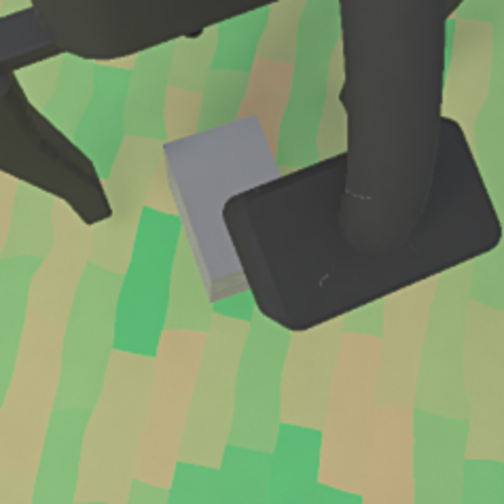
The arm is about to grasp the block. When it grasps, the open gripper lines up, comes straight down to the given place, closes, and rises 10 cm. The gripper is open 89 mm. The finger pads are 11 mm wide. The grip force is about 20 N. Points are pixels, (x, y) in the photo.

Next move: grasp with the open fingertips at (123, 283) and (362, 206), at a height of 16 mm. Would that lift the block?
Yes
